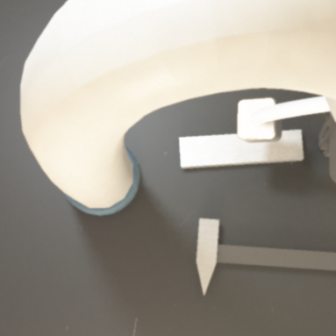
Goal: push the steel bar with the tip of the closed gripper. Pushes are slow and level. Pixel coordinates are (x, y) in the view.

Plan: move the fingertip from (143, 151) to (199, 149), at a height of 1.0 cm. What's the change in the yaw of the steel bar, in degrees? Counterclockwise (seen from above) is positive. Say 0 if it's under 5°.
0
